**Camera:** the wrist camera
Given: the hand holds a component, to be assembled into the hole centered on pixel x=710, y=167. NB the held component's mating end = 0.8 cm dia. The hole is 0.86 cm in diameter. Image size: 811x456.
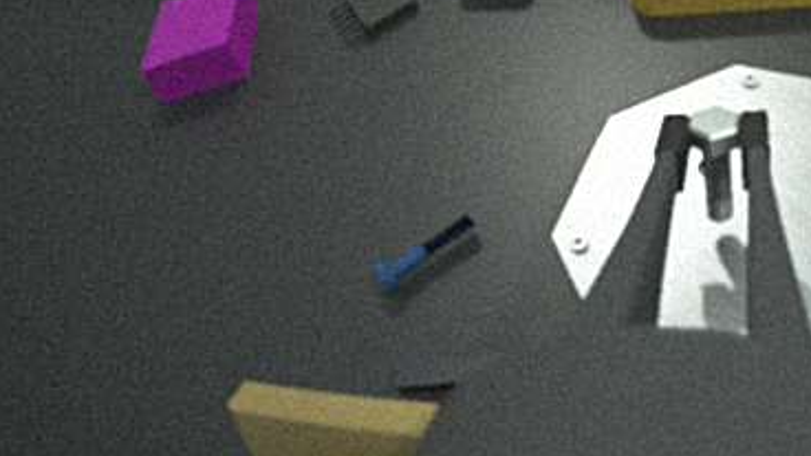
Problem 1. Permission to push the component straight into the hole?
Not yet. Swing the component's upper end 2° to the left and 12° nearer to the camera, pivoting on its leading end. Shift the component 1.0 mm to the left and 21.7 mm further from the camera. Then guide it straight in.
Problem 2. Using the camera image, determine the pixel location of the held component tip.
[719, 214]
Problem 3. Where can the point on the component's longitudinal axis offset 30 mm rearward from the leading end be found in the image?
[714, 127]
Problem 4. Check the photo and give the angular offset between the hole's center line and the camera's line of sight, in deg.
37°
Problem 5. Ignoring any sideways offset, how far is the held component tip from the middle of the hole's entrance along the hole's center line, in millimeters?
7.1 mm
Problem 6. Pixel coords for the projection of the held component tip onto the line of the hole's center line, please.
[708, 152]
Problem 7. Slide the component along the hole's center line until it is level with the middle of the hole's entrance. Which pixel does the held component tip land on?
[721, 228]
